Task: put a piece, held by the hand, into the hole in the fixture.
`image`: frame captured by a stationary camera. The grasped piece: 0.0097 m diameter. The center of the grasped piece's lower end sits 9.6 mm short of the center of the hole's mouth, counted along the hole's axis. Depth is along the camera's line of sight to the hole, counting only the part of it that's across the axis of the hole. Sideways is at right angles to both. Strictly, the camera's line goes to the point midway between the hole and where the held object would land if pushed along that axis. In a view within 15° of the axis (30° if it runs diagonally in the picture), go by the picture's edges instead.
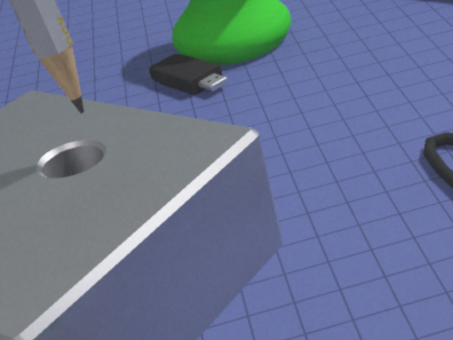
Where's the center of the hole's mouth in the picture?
[71, 158]
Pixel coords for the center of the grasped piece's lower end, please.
[82, 112]
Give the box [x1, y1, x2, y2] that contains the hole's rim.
[40, 142, 102, 175]
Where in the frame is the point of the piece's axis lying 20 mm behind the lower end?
[48, 37]
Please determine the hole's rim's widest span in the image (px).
64 px
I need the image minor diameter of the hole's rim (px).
28 px
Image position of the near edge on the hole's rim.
[76, 172]
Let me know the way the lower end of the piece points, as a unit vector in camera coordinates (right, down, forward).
[0.23, 0.82, 0.52]
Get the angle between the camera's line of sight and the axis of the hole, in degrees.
62.8°
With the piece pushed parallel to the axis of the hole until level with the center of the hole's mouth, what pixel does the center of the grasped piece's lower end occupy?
[93, 146]
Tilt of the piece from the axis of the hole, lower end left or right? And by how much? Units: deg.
Right, 5.2°
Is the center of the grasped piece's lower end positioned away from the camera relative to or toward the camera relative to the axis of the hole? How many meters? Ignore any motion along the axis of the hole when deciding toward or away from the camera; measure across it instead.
Away, 0.002 m
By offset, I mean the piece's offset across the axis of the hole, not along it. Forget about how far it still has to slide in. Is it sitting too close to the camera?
No
